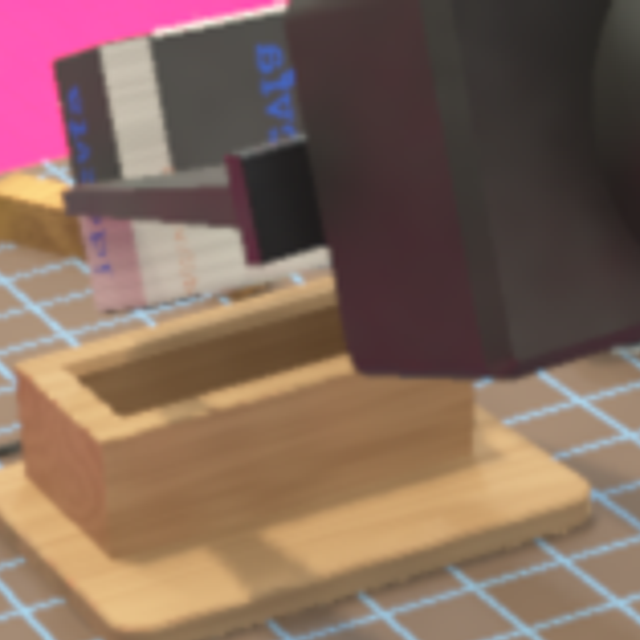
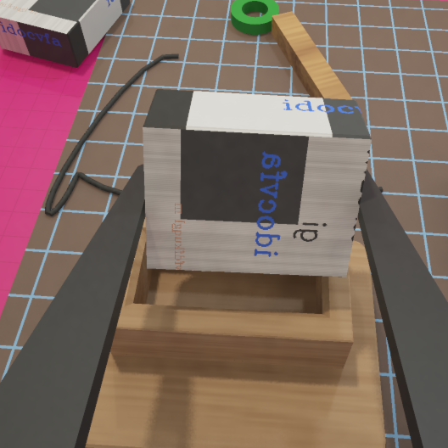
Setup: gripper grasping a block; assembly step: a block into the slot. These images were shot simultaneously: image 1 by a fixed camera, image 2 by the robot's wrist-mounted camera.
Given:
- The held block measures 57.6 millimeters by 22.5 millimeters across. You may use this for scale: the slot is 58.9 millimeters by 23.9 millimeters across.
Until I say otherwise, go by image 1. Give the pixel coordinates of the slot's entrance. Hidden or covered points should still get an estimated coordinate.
[240, 349]
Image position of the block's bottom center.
[259, 280]
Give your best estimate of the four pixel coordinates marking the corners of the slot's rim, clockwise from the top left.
[73, 367], [348, 290], [409, 332], [125, 412]
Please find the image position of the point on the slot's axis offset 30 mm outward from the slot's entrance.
[232, 197]
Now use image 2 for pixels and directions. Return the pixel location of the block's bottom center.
[247, 248]
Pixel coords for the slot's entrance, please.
[230, 270]
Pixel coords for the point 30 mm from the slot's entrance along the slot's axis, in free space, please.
[227, 221]
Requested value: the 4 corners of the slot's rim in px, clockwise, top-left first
[146, 232], [321, 242], [323, 311], [132, 300]
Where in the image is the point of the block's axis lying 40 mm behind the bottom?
[255, 134]
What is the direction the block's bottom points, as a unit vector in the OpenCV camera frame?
[-0.07, 0.89, 0.46]
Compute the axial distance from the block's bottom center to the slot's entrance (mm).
12 mm
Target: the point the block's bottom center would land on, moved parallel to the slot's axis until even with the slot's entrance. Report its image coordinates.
[247, 267]
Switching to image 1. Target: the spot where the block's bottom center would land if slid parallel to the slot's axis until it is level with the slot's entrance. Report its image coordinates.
[262, 340]
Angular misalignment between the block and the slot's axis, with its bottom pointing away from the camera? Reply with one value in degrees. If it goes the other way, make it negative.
-20
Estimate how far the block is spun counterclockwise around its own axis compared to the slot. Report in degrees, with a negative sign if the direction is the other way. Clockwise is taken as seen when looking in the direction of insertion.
3
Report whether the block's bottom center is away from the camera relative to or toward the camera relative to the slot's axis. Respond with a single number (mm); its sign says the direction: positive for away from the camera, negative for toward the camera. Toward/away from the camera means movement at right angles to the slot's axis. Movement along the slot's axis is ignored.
4
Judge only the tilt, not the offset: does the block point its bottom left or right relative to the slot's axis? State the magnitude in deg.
Right, 7°
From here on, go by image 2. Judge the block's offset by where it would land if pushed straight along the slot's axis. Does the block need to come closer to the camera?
Yes.
